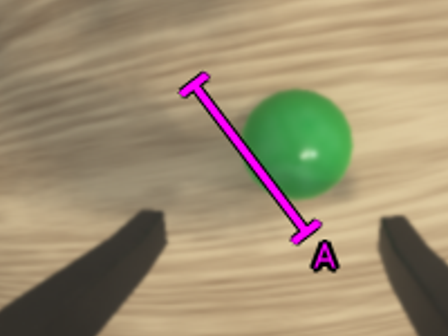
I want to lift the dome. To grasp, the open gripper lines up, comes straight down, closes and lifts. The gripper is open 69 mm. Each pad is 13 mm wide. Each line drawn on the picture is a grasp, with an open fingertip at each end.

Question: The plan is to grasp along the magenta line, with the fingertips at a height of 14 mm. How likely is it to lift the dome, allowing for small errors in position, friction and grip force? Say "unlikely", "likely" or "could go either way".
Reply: unlikely
